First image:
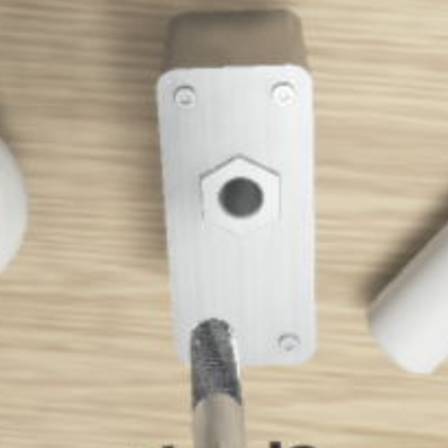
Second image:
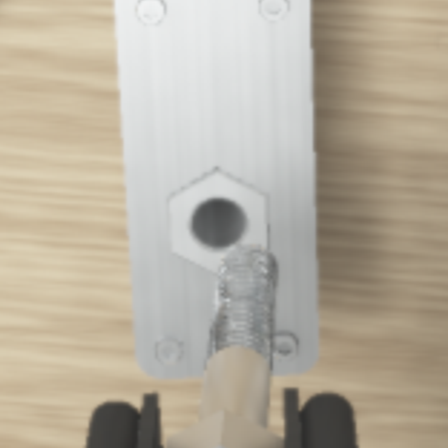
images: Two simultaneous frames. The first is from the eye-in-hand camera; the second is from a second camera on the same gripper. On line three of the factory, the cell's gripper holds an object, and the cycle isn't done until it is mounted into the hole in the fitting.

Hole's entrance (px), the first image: (240, 198)
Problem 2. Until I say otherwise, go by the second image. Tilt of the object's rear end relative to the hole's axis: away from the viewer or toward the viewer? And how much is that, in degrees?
5.5 deg away
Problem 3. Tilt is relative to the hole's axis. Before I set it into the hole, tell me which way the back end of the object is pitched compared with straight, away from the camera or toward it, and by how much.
Away from the camera by 5.5°
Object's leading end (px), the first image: (212, 337)
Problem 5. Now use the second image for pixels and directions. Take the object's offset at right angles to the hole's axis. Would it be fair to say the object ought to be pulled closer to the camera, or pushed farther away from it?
pushed
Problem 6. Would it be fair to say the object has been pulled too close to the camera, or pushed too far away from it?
pulled
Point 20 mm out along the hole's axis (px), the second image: (215, 279)
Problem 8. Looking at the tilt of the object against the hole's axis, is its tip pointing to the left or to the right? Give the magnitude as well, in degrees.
2.8 deg right
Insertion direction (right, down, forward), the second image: [0.01, -0.23, 0.97]
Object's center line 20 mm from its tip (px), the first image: (217, 401)
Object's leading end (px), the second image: (249, 269)
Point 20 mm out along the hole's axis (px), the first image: (241, 248)
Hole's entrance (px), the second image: (218, 224)
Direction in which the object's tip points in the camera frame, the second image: [0.07, -0.32, 0.95]
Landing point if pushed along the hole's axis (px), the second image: (250, 173)
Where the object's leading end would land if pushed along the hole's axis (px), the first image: (216, 236)
